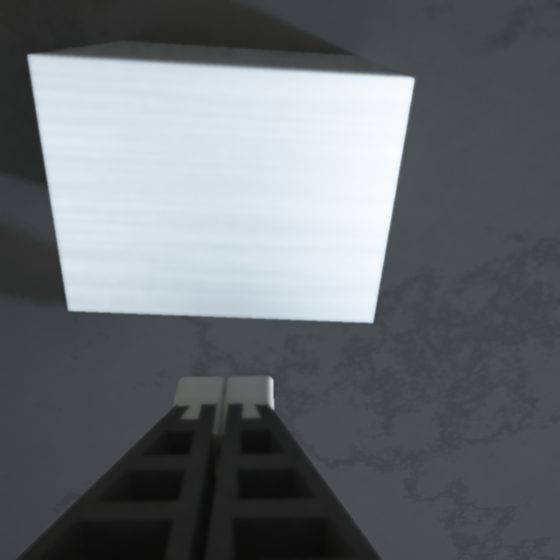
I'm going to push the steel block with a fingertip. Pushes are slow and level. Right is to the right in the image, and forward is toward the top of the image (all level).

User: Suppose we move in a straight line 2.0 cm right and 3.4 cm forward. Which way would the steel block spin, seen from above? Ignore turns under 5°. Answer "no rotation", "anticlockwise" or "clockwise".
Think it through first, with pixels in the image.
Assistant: The push goes from (227, 398) to (323, 255).
In the image, it goes mostly up.
The center of mass is at (233, 165). Projected to the push's height, it's at (230, 178).
The push's line passes right of the center of mass.
Pushing up, right of the center of mass, turns it counterclockwise.
Answer: anticlockwise

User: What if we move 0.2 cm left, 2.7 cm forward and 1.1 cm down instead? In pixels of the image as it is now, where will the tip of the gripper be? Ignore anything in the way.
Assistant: (214, 264)

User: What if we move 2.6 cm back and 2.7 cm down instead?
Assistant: (237, 406)
